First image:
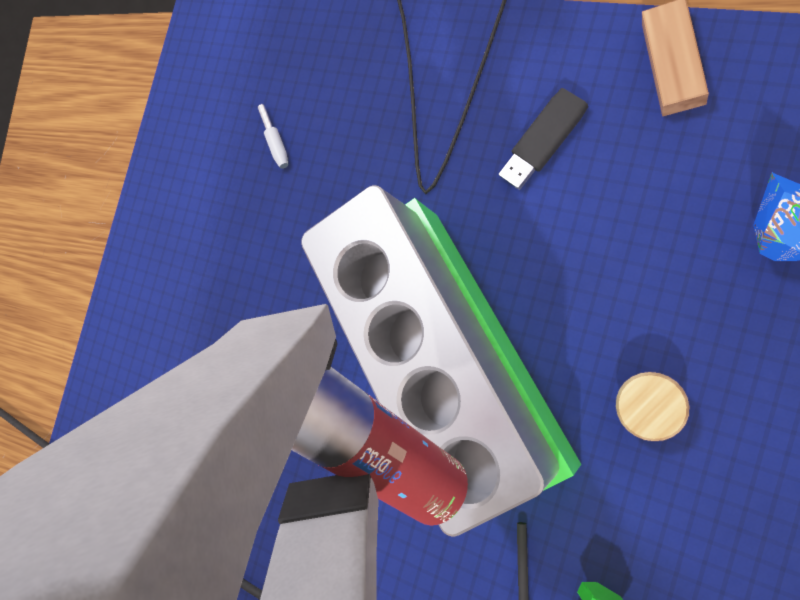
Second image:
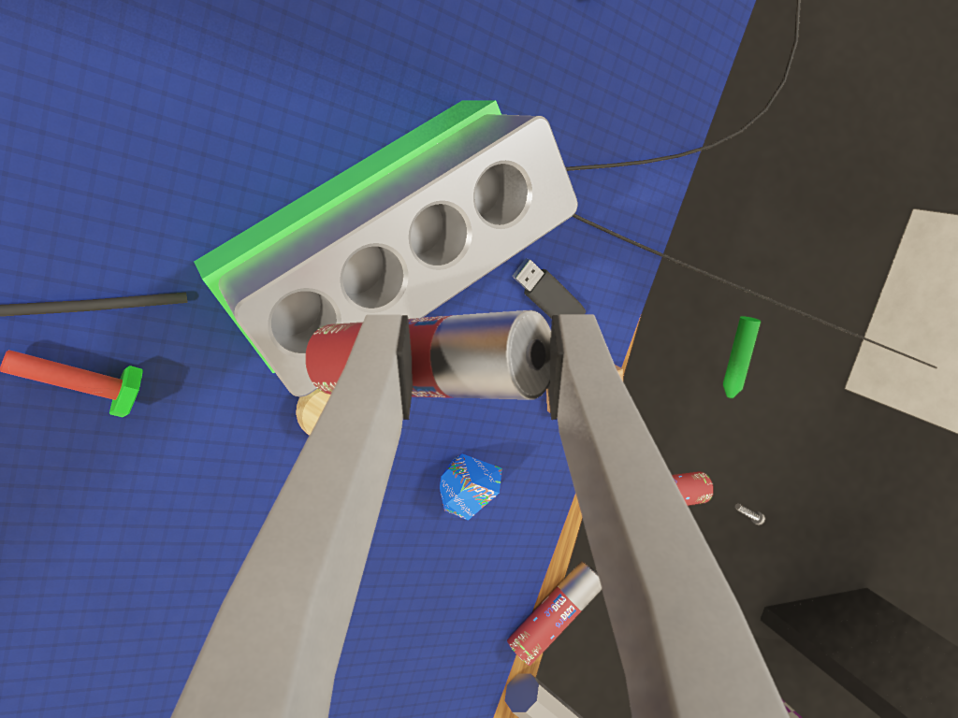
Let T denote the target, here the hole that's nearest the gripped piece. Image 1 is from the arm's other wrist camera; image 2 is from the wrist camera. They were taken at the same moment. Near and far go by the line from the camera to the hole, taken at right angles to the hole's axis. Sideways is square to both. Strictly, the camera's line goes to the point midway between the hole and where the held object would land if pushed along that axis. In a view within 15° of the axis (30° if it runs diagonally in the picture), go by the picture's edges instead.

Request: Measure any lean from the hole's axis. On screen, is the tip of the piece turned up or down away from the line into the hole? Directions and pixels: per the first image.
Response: down

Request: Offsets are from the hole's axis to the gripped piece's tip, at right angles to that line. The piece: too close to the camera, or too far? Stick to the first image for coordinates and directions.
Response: Too close

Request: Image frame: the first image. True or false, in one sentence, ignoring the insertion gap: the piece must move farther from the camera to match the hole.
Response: True, it must move farther from the camera.

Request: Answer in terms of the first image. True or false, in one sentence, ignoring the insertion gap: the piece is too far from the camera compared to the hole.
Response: False, it is not too far from the camera.
